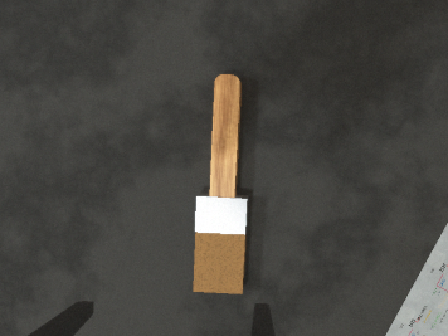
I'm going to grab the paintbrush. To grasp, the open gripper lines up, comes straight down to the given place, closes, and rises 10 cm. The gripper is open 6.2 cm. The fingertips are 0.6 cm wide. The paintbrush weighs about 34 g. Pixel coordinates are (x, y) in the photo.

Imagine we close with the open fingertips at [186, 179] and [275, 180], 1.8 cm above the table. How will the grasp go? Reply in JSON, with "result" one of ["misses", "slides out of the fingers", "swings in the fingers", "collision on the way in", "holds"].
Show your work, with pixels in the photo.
Way in: clear.
Between the pads: nothing. They close 0.6 cm short of it.
Answer: {"result": "misses"}
